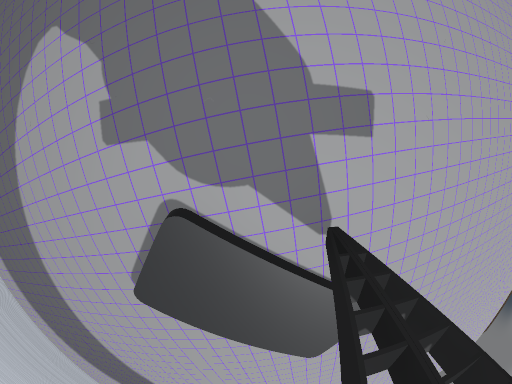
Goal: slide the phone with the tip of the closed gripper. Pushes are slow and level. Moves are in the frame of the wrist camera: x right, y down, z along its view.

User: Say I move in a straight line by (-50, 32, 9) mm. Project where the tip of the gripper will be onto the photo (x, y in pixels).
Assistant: (240, 285)

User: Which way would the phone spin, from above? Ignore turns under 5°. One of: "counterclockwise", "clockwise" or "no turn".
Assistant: counterclockwise
